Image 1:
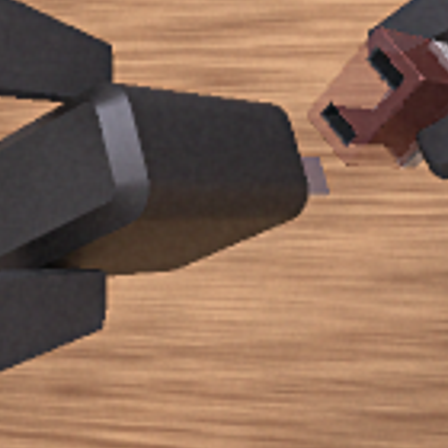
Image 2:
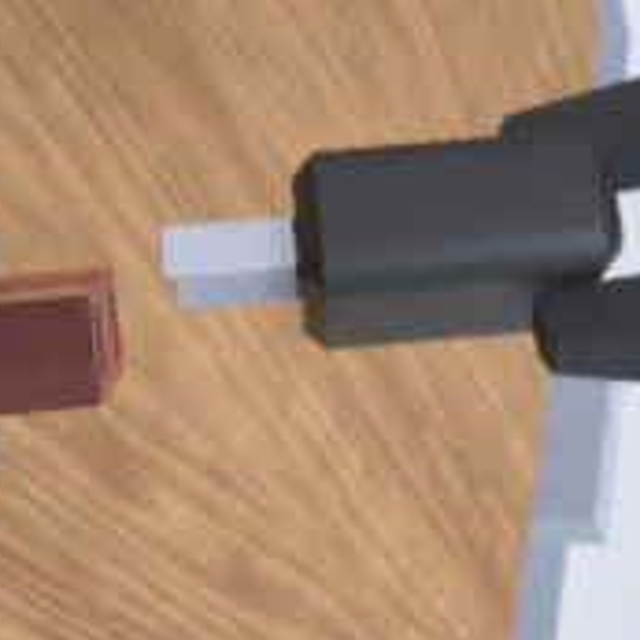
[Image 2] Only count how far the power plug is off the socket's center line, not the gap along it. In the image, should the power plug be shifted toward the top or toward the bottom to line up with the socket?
Toward the bottom
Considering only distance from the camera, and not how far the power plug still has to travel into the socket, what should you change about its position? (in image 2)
Move it closer to the camera
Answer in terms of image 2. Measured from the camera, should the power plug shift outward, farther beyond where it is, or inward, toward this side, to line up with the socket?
Inward
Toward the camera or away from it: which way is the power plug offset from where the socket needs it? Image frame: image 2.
Away
